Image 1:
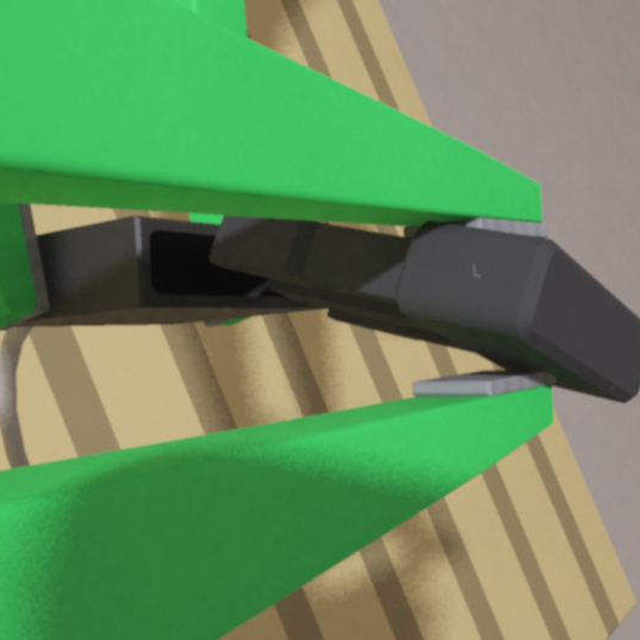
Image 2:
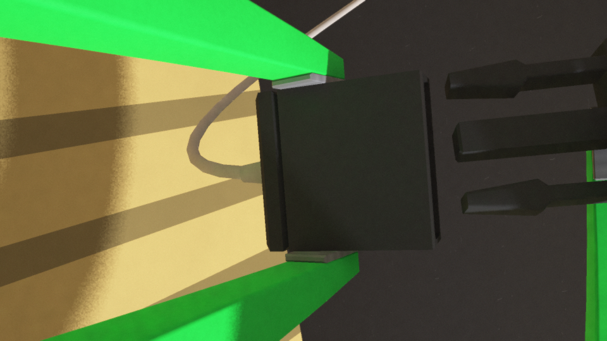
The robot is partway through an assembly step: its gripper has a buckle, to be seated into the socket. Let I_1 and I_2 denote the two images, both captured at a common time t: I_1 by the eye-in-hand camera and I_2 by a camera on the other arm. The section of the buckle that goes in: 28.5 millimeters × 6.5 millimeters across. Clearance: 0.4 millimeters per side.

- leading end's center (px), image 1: (287, 269)
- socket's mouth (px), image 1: (245, 266)
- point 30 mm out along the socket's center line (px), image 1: (449, 238)
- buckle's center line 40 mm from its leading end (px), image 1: (582, 329)
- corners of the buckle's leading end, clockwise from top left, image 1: (226, 205), (353, 276), (338, 322), (207, 260)
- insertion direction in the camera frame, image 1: [-0.84, 0.06, 0.54]
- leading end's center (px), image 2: (455, 143)
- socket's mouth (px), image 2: (432, 159)
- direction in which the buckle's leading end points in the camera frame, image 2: [-0.99, 0.09, 0.13]
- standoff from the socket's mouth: 4.4 mm
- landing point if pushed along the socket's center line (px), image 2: (431, 145)
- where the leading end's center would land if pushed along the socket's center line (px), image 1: (261, 272)

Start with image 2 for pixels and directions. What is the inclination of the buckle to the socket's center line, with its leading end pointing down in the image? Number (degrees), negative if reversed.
1

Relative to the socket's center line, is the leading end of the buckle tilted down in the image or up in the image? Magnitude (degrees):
down, 1°

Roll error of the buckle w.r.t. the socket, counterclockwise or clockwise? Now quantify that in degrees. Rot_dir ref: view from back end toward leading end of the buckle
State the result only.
clockwise, 16°

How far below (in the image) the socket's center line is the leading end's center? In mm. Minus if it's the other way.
-2.7

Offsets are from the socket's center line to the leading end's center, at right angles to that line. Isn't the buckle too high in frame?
Yes

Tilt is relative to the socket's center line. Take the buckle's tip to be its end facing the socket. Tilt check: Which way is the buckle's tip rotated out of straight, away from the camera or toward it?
The tip is rotated 14° toward the camera.

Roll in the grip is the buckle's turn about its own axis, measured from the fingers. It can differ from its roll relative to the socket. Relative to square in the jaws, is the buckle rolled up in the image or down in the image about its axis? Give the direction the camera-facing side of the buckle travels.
up

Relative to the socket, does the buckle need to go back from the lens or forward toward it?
Forward toward the lens, 0.6 mm.

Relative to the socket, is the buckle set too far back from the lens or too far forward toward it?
Too far back from the lens, 0.6 mm.
